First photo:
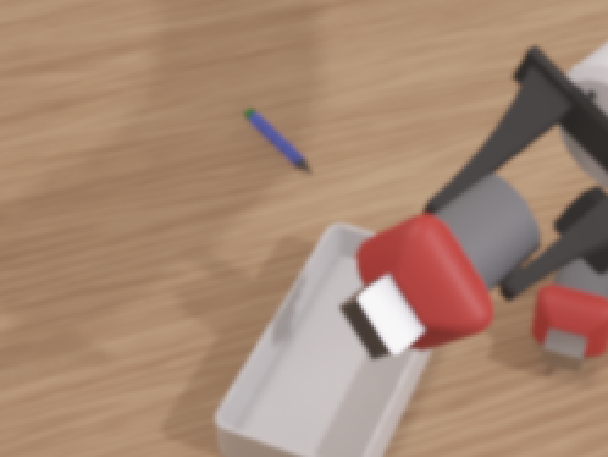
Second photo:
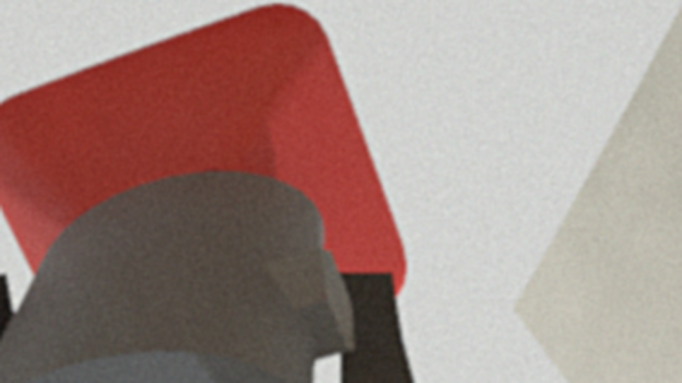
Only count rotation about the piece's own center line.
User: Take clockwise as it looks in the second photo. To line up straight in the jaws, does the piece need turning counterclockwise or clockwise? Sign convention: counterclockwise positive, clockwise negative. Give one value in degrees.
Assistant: -19
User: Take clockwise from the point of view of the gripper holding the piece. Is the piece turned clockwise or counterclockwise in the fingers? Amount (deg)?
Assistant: Counterclockwise, 19 degrees
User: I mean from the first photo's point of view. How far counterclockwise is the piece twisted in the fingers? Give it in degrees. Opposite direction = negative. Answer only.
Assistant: -19
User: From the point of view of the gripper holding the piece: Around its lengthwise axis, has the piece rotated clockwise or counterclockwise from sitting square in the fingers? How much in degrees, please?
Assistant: Counterclockwise, 19 degrees
